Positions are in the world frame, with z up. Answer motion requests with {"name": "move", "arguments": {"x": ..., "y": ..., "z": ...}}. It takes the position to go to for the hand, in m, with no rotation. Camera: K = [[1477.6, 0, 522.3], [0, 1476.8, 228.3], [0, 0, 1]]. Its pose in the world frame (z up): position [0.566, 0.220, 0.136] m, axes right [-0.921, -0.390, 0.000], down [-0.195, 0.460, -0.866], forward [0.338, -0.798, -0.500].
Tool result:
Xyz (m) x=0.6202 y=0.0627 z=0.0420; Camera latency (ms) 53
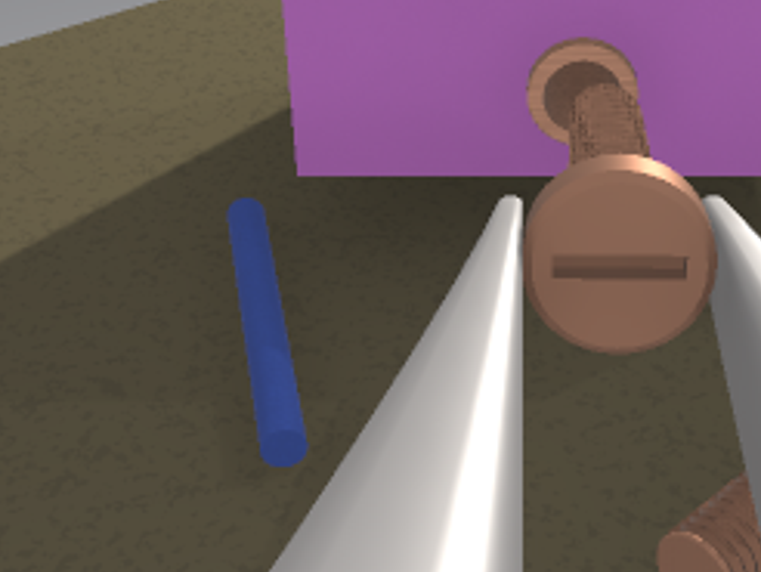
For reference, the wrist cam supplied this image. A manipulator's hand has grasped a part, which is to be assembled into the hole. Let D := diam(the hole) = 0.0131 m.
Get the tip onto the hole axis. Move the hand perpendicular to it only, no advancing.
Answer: {"name": "move", "arguments": {"x": 0.6233, "y": 0.0640, "z": 0.0418}}
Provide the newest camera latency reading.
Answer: 53 ms
